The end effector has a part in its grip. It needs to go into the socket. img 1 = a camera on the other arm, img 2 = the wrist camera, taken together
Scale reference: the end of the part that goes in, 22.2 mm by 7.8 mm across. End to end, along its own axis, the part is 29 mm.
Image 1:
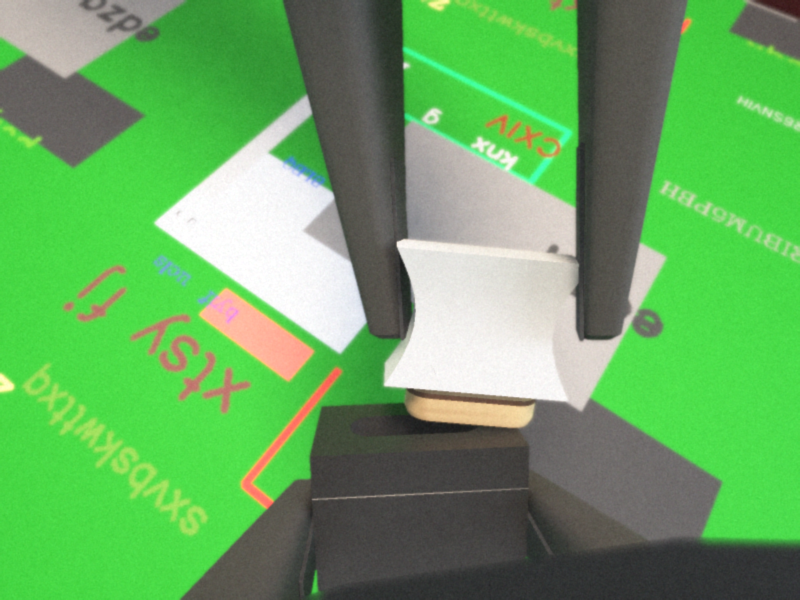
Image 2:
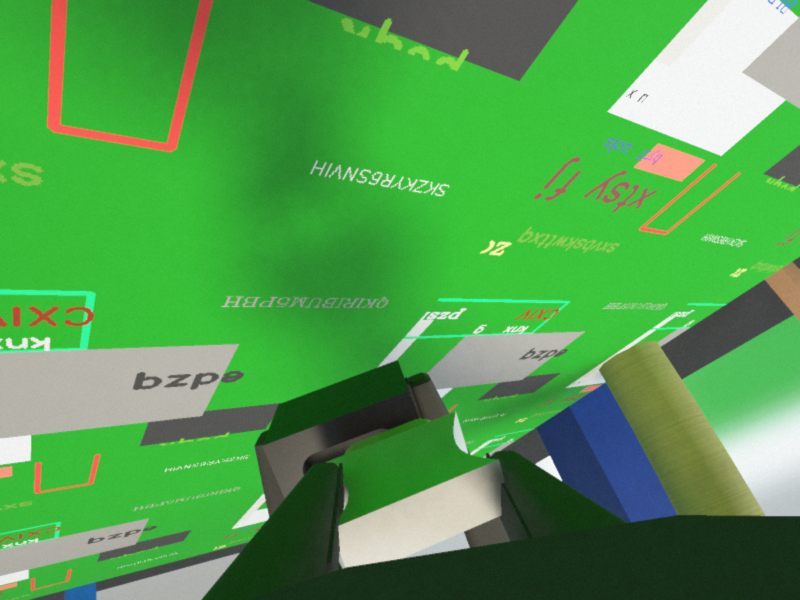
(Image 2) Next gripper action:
Tilt the part's rear end 7.2 deg left, pivoting on its leading end. Turn it 2.5 deg counterclockwise, as seen from its rear end. Shift the part 8.8 mm left and 2.3 mm away from the camera. Then guide it straight in.

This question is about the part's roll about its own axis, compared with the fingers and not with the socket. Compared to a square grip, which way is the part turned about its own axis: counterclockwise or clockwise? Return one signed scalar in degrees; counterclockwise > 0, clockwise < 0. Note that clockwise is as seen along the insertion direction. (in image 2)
+14.5
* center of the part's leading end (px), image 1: x=467, y=414
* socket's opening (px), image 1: x=415, y=424
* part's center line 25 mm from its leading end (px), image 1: x=487, y=273
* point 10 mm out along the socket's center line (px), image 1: x=414, y=368
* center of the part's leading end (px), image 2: x=390, y=445
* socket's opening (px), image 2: x=351, y=457
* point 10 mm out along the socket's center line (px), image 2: x=351, y=479
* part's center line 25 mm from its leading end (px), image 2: x=420, y=507
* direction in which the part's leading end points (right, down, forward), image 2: [-0.22, -0.16, 0.96]
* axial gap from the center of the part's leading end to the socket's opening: 1.4 mm
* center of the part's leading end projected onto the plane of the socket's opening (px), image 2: x=390, y=443
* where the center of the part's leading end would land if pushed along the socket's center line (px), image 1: x=467, y=421
